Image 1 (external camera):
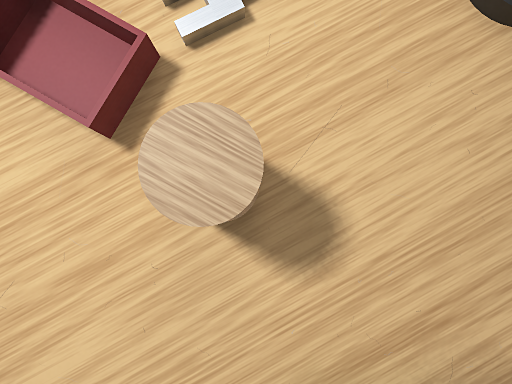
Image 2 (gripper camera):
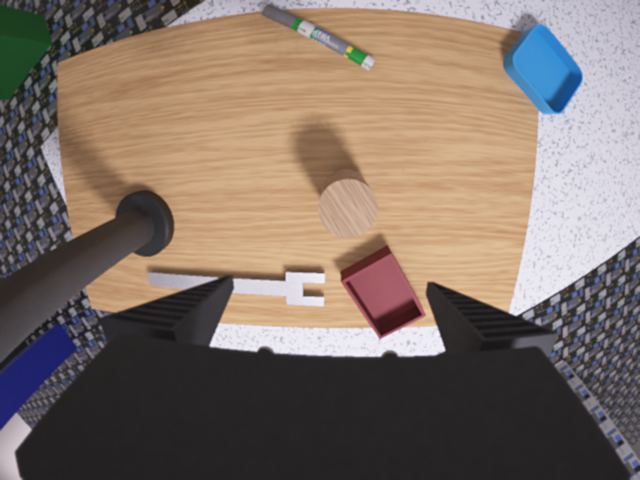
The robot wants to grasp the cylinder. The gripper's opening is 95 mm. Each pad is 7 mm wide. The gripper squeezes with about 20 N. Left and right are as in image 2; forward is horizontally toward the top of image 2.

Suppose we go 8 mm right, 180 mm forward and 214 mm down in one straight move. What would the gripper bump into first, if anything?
Nothing
